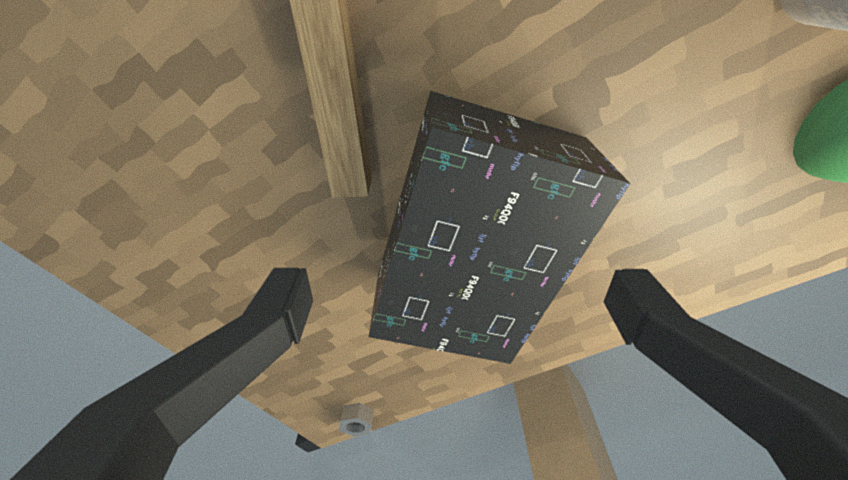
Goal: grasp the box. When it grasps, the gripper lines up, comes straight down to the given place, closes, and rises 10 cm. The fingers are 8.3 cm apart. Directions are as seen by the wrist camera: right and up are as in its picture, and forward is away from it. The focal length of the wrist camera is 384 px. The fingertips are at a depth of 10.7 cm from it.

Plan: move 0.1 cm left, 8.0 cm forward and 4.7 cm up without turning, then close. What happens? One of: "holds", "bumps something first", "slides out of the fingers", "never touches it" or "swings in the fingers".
bumps something first

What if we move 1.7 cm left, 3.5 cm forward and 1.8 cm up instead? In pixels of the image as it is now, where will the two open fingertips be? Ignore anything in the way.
[291, 225] and [516, 226]

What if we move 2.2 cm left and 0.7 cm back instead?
[217, 287] and [536, 288]
